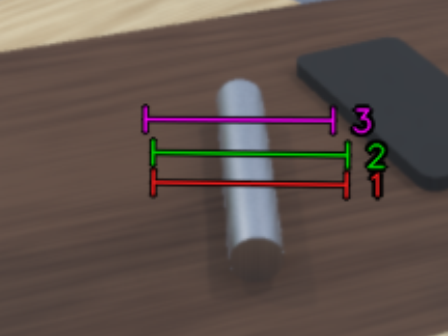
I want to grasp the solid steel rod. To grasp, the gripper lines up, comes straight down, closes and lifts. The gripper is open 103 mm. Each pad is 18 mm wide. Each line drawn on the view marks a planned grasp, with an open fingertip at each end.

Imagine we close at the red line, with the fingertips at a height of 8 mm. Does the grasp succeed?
Yes
